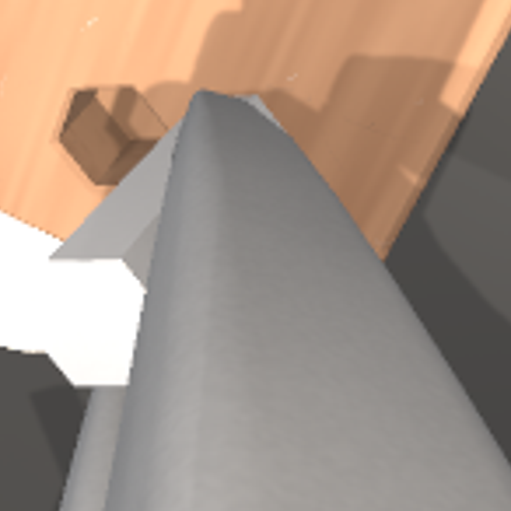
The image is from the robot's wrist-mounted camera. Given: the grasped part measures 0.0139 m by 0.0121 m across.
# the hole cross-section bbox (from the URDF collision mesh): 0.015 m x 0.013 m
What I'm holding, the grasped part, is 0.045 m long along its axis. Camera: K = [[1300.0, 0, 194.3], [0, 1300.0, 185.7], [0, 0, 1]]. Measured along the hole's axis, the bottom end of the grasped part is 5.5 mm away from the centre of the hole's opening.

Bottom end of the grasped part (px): [237, 146]
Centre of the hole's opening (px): [111, 140]
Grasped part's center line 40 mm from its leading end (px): [114, 301]
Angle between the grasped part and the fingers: 22 degrees
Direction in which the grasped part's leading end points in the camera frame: [0.30, -0.37, 0.88]
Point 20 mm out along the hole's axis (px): [54, 214]
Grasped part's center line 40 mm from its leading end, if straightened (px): [131, 330]
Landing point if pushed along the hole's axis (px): [247, 127]
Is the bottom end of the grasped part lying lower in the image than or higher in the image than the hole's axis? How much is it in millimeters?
Higher, 4 mm
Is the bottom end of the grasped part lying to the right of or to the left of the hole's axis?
Right
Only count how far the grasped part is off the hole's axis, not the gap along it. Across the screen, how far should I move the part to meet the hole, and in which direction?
17 mm to the left
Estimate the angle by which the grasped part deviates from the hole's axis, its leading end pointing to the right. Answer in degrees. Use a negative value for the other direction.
2
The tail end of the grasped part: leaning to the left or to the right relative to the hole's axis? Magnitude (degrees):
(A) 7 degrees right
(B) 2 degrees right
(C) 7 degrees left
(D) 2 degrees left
D
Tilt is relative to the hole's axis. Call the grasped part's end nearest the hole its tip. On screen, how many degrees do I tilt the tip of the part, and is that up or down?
4°, up
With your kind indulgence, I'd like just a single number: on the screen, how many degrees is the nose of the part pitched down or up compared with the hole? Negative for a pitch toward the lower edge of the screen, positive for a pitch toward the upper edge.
-4°
